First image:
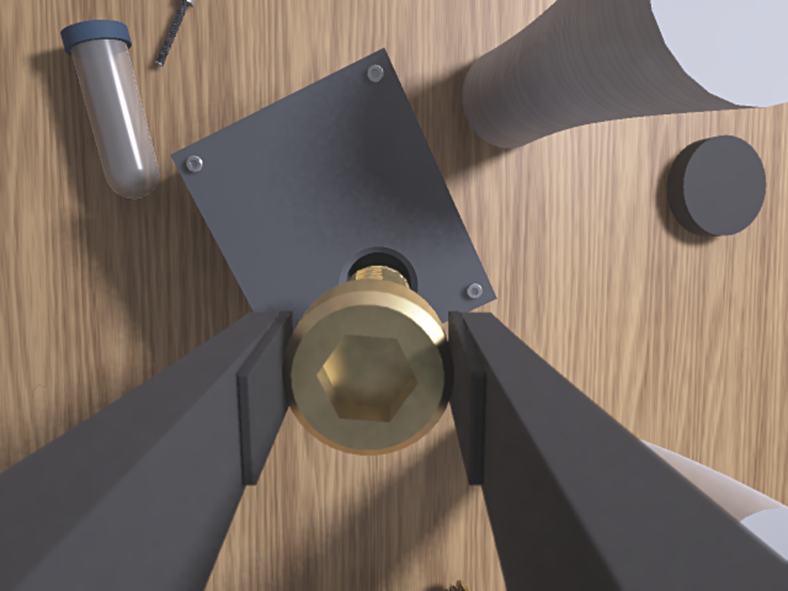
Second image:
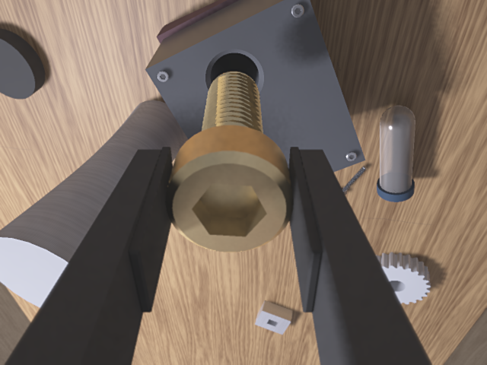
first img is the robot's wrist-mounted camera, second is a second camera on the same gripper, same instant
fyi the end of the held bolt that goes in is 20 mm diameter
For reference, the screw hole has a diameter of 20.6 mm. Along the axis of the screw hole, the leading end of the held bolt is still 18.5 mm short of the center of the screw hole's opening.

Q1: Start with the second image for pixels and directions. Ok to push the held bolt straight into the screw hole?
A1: Yes. It's lined up and straight, so guide it straight in.
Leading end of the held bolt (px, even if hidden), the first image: (377, 299)
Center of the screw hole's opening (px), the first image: (378, 286)
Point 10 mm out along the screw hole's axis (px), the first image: (377, 292)
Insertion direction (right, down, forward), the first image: [0.00, -0.21, 0.98]
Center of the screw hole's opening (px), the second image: (234, 78)
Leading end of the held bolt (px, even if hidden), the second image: (233, 95)
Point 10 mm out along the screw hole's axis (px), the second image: (234, 87)
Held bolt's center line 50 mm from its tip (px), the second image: (231, 165)
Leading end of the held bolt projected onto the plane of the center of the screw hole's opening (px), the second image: (234, 78)
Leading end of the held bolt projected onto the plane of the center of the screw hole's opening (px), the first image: (378, 286)

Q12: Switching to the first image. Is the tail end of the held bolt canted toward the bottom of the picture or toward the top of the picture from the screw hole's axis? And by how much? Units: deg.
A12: Up, 0.5°

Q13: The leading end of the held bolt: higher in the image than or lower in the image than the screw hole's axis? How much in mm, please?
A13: Lower, 0.2 mm
